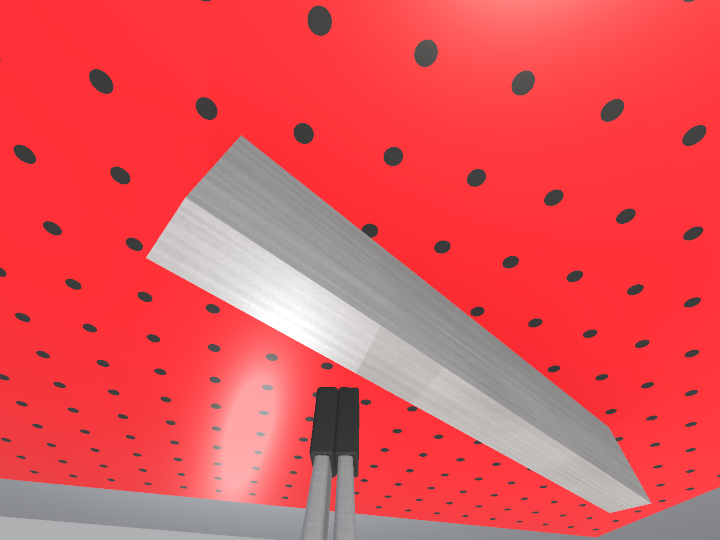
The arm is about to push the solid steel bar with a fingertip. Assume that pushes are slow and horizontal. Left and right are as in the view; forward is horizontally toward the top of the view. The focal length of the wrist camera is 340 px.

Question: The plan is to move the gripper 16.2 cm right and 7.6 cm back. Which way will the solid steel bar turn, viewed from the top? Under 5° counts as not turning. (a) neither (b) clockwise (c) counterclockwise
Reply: a

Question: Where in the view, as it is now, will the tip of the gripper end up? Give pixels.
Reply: (660, 484)
